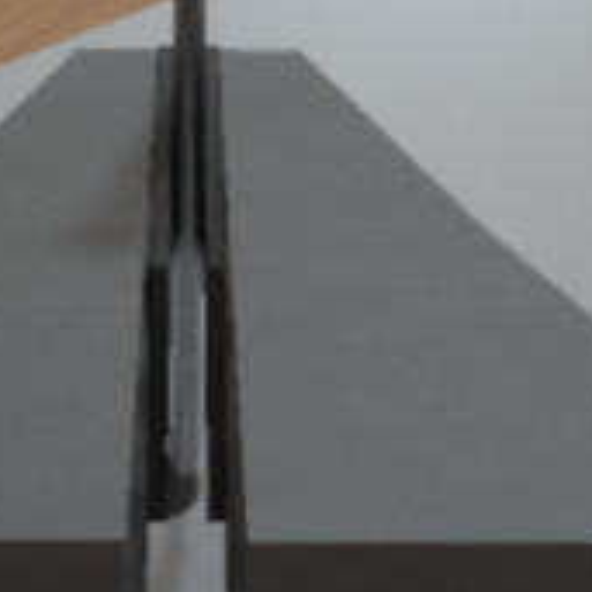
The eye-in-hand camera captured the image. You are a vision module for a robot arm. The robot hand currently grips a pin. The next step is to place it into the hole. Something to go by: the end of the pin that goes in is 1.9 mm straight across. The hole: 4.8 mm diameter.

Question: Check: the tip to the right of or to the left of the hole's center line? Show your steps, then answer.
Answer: Tip at (184, 482), hole at (163, 485)
Gap along the axis ≈ 0.2 mm
Pushed straight in, it lands at (184, 483)
Its miss has a component of 20.5 px right
Scale that way ≈ 14.72 px/mm
Offset = 20.5 / 14.72 = 1.4 mm
Final answer: right
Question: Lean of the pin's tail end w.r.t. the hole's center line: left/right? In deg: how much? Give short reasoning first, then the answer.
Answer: Tip at (184, 482)
30 mm back along its center line: (187, 177)
If it were straight, that would be at (185, 177)
The difference has a component of 2.8 px right
At about 16.62 px/mm, that's 2.8 / 16.62 = 0.2 mm
Its tail end leans asin(0.2 / 30) = 0° that way
Final answer: 0°
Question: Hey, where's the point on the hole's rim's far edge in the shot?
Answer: (163, 453)
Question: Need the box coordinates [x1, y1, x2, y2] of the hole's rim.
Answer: [128, 453, 199, 516]
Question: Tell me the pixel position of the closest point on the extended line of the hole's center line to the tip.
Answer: (163, 483)
